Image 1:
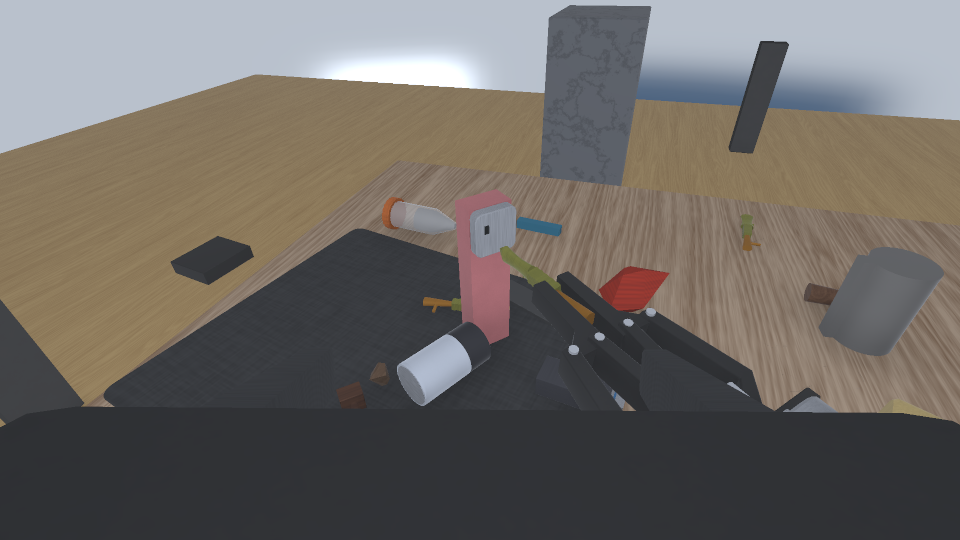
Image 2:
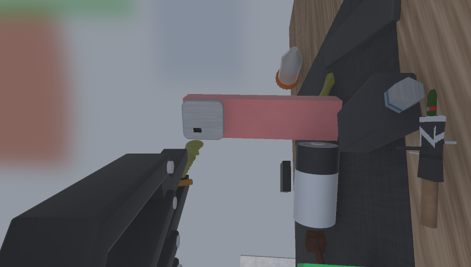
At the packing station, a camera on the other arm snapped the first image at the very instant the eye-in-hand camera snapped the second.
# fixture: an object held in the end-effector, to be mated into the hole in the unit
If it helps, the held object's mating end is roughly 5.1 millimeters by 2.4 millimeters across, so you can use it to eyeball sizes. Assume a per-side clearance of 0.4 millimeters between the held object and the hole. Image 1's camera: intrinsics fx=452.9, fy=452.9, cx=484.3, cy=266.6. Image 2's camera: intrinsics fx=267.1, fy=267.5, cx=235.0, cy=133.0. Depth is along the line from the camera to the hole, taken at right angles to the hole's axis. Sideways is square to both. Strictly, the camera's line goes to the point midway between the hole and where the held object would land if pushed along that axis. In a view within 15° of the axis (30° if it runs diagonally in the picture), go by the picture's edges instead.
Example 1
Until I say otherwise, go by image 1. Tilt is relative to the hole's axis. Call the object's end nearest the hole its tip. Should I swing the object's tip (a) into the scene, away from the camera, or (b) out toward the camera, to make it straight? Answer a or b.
a
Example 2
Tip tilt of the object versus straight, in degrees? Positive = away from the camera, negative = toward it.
-2°
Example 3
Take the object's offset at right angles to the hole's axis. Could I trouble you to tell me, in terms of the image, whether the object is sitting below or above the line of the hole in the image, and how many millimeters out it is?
Below, 4 mm
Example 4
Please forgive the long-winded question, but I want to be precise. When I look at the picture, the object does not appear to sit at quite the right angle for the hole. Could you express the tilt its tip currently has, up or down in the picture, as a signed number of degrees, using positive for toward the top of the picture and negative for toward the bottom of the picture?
-2°
